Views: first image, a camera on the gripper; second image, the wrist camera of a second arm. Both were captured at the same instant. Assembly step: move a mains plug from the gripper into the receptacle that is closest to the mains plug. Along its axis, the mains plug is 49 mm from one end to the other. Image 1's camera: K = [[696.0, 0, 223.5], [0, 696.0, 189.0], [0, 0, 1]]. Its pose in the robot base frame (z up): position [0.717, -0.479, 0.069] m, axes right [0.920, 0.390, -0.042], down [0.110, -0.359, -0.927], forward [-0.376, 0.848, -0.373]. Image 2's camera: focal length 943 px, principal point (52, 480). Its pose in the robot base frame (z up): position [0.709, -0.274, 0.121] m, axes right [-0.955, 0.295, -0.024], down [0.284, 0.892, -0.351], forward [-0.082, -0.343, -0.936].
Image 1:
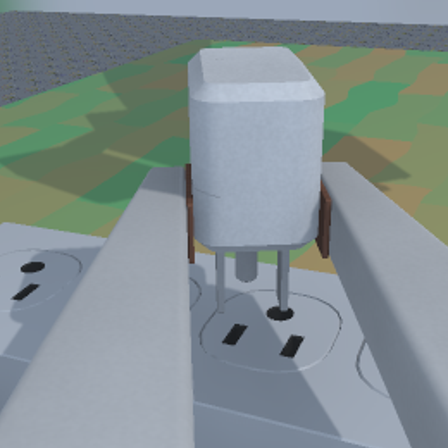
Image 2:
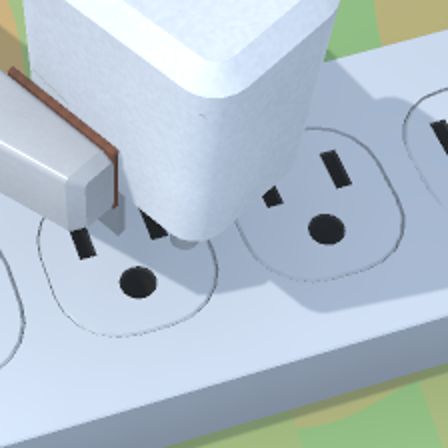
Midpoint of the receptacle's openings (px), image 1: (271, 327)
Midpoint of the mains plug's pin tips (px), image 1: (248, 291)
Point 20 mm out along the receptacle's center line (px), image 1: (269, 243)
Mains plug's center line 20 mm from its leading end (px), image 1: (249, 206)
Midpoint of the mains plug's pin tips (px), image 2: (157, 217)
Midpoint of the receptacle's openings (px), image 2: (126, 253)
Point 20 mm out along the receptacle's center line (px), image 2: (133, 176)
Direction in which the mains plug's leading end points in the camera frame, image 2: [0.06, 0.34, 0.94]
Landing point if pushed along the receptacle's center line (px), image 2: (154, 245)
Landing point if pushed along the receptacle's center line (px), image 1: (250, 323)
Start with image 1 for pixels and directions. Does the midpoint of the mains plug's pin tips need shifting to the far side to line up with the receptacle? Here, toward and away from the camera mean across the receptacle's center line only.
No
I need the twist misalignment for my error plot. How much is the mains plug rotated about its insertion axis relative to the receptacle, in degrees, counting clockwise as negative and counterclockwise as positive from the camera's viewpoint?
27°
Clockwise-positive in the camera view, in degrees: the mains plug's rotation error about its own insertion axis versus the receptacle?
-27°
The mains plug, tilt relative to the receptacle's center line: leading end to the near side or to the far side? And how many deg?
1° to the far side
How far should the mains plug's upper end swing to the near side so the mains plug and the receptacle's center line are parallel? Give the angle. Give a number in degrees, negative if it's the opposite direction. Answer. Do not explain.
-1
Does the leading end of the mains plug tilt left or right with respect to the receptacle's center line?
Left
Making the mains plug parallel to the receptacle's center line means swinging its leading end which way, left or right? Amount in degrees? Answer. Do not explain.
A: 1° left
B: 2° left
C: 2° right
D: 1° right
C
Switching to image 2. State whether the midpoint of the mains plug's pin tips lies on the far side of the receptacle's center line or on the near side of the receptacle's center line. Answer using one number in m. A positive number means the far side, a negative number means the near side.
0.002
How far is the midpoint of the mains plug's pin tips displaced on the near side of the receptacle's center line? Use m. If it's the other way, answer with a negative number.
-0.002
